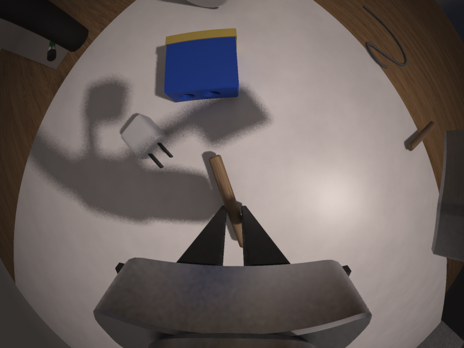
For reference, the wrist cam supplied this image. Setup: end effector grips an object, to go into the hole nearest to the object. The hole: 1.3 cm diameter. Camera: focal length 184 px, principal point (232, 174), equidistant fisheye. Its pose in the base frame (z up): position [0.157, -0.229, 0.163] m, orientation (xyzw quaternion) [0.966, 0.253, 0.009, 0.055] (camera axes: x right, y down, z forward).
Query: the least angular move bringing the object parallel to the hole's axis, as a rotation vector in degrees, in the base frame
[0, 0, -16]
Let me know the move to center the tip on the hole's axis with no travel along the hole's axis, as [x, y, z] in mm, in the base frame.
[1.0, 0.6, 5.9]
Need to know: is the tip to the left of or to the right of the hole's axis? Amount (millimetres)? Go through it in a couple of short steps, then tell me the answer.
Tip at (214, 156), hole at (212, 94)
Gap along the axis ≈ 51.9 mm
Pushed straight in, it lands at (211, 96)
Its miss has a component of 0.7 px to the left
Scale that way ≈ 1.18 px/mm
Offset = 0.7 / 1.18 = 0.6 mm
Answer: 0.6 mm left
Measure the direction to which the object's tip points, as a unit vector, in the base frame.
[-0.74, 0.67, -0.01]
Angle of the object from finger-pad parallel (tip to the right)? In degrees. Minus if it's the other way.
-19
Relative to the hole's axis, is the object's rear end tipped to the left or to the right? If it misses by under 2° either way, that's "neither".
right
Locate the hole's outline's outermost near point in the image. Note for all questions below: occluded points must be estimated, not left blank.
(212, 91)
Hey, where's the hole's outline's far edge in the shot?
(212, 96)
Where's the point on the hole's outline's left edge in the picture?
(204, 94)
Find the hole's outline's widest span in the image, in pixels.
16
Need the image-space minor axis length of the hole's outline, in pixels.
5
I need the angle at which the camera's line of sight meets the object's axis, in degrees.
89
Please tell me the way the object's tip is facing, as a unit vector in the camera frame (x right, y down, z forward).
[-0.32, -0.94, -0.10]
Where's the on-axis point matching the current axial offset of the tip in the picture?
(214, 156)
